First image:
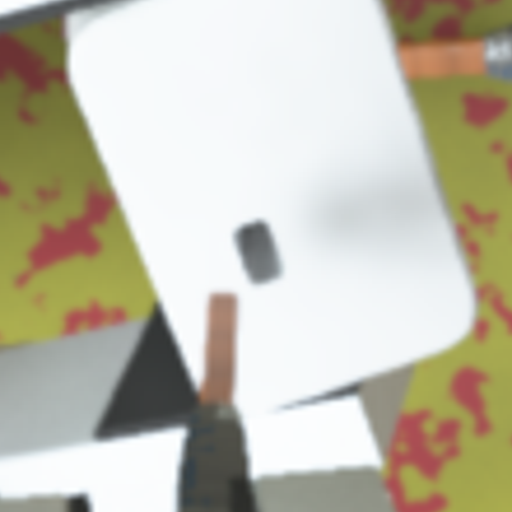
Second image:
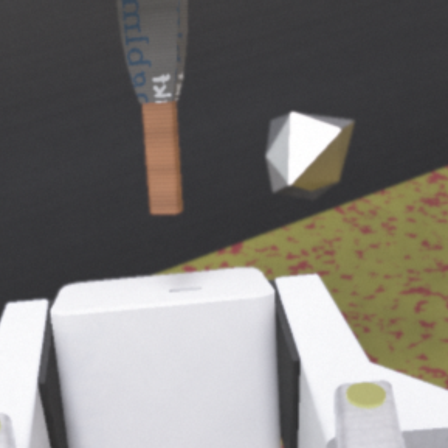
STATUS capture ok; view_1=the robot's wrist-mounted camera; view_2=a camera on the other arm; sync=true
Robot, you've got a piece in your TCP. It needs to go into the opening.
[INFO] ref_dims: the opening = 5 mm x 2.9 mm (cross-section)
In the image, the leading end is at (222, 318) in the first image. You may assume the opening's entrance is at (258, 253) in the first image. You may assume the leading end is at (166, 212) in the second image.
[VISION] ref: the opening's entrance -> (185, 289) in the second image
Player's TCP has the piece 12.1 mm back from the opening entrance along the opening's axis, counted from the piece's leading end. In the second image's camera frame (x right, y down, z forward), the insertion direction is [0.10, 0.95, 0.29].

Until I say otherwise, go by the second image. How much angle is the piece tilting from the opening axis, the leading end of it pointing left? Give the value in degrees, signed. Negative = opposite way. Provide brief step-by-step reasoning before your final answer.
Leading end at (166, 212)
20 mm back along its center line: (156, 64)
If it were straight, that would be at (154, 64)
The difference has a component of 2.3 px right
At about 7.39 px/mm, that's 2.3 / 7.39 = 0.3 mm
Its rear end leans asin(0.3 / 20) = 1° that way, so its leading end points left
=> +1
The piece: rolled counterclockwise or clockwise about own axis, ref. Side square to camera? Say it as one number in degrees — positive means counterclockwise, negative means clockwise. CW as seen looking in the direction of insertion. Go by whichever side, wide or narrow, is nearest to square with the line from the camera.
-20
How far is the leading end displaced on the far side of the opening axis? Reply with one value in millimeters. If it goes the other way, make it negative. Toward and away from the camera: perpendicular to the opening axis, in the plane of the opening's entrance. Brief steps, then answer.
The second image: leading end at (166, 212), opening at (185, 289)
The first image: leading end at (222, 318), opening at (258, 253)
Let g be the gap along the axis, d the offset away from the second image's camera, and s the offset to the right in the second image
s ≈ -1.9 mm
In the second image it looks 11.3 mm out along the axis: 0.98 g + 0.2 d = 11.3
In the first image it looks -3.2 mm across the axis (right is positive): 0.99 d + 0.14 s = -3.2
Solving: g = 12.1 mm, d = -3.0 mm
=> -3.0
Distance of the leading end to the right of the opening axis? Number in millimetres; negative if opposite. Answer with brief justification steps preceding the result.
Leading end at (166, 212), opening at (185, 289)
Gap along the axis ≈ 12.1 mm
Pushed straight in, it lands at (173, 294)
Its miss has a component of 12.6 px left
Scale that way ≈ 6.68 px/mm
Offset = 12.6 / 6.68 = 1.9 mm
=> -1.9
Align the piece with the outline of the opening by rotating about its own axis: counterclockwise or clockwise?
counterclockwise
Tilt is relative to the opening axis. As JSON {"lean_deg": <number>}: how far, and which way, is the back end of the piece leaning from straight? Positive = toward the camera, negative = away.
{"lean_deg": 6}
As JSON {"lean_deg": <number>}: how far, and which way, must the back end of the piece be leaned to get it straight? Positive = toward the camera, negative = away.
{"lean_deg": -6}
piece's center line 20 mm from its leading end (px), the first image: (214, 476)
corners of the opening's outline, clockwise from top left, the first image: (228, 230), (266, 216), (288, 276), (251, 289)
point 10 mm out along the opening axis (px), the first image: (269, 314)
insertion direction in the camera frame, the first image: [-0.01, -0.57, 0.82]
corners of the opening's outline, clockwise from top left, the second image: (168, 289), (201, 286), (202, 289), (169, 293)
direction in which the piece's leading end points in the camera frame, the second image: [0.09, 0.92, 0.39]
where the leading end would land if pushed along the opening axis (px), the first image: (211, 244)
